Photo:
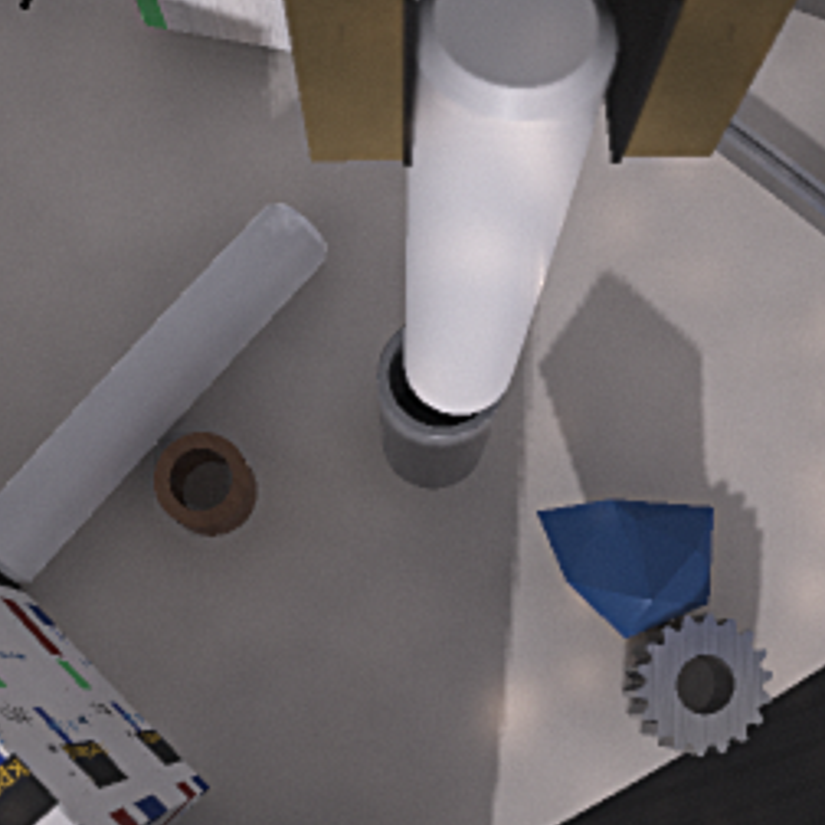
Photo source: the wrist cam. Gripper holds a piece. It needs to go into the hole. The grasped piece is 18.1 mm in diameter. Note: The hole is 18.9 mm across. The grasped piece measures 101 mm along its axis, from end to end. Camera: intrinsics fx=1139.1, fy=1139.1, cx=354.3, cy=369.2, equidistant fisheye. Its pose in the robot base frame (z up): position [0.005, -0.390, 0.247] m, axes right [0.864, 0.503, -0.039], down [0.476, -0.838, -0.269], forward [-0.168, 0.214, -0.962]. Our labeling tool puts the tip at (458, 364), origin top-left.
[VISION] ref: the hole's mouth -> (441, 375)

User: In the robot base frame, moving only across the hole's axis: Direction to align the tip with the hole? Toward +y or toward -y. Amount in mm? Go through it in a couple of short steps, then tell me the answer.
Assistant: Move to the right ≈ -2.6 mm, along [0.94, 0.35, 0.00]
Move away from the viewer ≈ 0.6 mm, along [-0.35, 0.94, 0.00]
y: -2.6 × 0.35 + 0.6 × 0.94 = -0.3 mm
=> -y, 0.3 mm
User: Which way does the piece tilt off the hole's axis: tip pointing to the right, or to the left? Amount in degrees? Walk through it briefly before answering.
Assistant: Tip at (458, 364)
50 mm back along its center line: (478, 249)
If it were straight, that would be at (477, 256)
The difference has a component of 0.1 px to the left
At about 7.95 px/mm, that's 0.1 / 7.95 = 0.0 mm
Its top leans asin(0.0 / 50) = 0° that way
=> 0°
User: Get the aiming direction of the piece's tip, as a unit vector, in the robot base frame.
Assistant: [0.01, -0.02, -1.00]
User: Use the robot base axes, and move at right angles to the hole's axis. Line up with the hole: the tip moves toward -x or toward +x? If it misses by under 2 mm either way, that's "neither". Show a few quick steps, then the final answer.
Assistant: Move to the right ≈ -2.6 mm, along [0.94, 0.35, 0.00]
Move away from the viewer ≈ 0.6 mm, along [-0.35, 0.94, 0.00]
x: -2.6 × 0.94 + 0.6 × -0.35 = -2.7 mm
=> -x
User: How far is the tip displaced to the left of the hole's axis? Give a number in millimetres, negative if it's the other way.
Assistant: -2.6
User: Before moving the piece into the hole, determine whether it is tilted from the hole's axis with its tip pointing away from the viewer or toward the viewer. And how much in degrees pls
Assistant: toward, 1°
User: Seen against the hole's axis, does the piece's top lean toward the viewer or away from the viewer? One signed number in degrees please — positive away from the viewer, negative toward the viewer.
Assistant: 1
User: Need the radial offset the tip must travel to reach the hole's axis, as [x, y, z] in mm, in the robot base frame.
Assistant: [-2.7, -0.3, 0.0]
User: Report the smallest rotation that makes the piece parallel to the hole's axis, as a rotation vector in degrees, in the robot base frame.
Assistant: [1, 0, 0]
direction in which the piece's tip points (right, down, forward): [0.04, 0.29, 0.96]
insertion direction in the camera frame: [0.04, 0.27, 0.96]
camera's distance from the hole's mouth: 20.1 cm
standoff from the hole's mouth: 10.4 mm
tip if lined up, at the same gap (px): (443, 358)
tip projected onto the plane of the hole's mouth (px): (455, 380)
